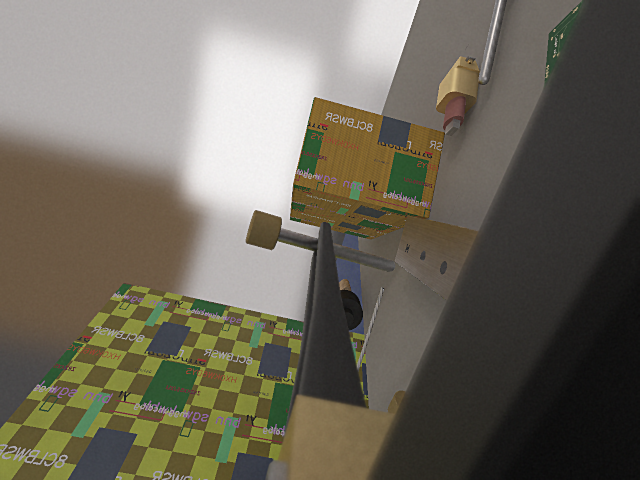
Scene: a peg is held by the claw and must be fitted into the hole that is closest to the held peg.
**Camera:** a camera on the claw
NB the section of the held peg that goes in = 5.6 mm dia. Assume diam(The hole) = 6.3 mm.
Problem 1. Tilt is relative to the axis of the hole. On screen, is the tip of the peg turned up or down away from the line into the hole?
down

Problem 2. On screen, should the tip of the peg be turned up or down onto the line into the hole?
up

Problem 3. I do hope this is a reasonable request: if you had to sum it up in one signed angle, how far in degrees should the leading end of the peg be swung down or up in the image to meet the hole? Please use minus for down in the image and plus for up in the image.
+2°

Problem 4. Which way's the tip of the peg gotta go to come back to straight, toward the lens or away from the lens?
Toward

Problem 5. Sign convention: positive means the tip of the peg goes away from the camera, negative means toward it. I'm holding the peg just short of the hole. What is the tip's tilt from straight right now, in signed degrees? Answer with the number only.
11

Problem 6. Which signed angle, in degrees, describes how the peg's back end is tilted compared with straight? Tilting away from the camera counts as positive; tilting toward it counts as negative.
-11°

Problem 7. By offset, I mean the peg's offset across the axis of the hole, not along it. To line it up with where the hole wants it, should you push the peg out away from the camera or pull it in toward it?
Push out

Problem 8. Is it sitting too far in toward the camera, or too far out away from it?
Too far in toward the camera

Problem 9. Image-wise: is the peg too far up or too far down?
Too far down
